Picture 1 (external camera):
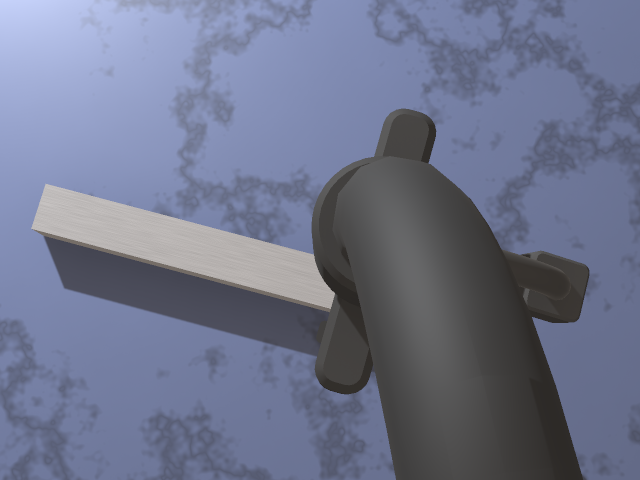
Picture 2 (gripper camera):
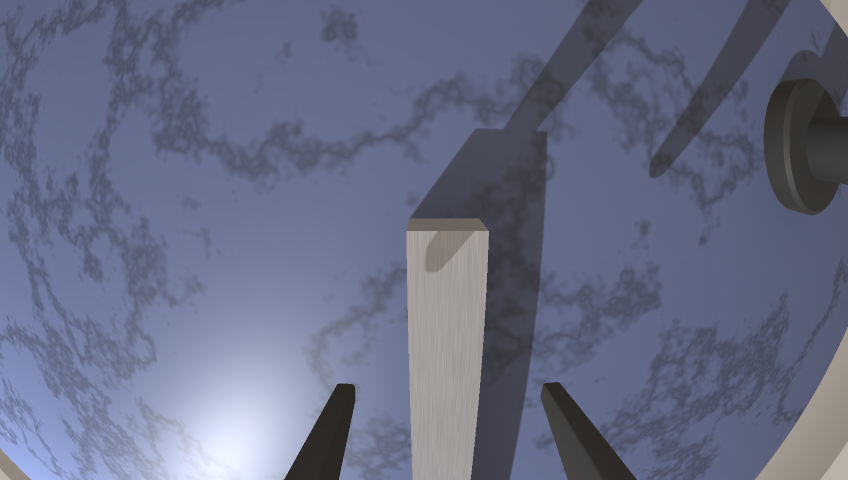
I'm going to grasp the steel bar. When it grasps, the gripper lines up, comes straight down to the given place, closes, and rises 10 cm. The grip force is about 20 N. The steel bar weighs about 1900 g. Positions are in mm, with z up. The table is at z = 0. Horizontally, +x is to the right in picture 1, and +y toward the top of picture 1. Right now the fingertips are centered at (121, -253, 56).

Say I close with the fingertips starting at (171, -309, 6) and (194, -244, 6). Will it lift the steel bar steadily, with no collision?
No
